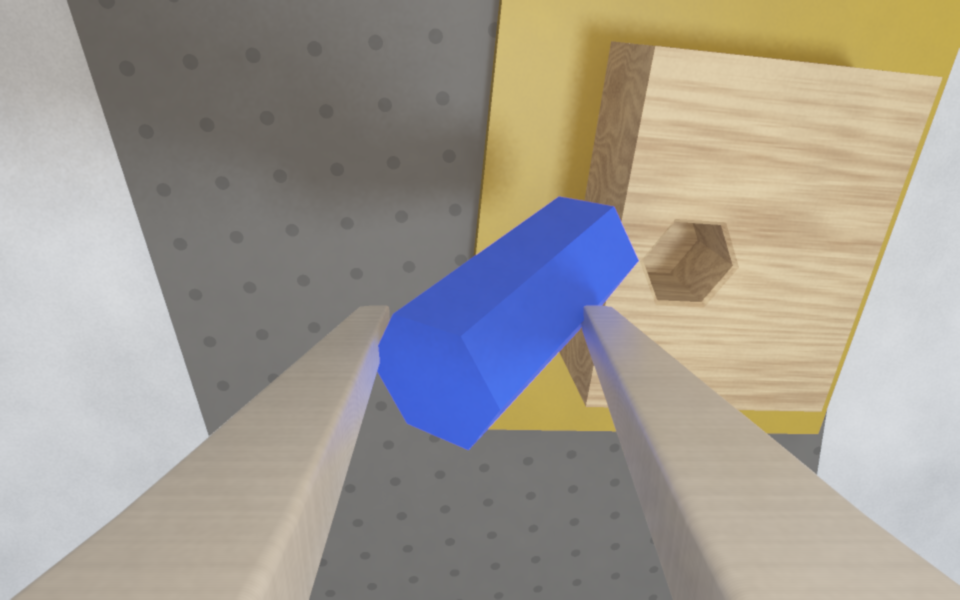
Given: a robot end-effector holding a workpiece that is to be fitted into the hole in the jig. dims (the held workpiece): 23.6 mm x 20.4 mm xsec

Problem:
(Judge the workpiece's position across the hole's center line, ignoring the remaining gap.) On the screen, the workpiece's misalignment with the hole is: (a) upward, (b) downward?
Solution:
(a) upward
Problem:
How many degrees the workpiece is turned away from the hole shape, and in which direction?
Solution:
7° counterclockwise
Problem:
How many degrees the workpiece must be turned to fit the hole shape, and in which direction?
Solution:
7° clockwise
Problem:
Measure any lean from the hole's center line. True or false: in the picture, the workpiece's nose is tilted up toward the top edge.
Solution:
True
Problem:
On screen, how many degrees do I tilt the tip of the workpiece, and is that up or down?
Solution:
7°, down
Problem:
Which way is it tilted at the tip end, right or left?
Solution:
right
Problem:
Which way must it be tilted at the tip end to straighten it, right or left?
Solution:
left
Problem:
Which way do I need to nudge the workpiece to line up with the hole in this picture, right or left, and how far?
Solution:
Right, 34.0 mm
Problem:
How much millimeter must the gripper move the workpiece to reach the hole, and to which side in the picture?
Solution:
34.0 mm to the right
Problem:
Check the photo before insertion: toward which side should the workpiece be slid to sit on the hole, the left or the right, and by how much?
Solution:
The right, 34.0 mm
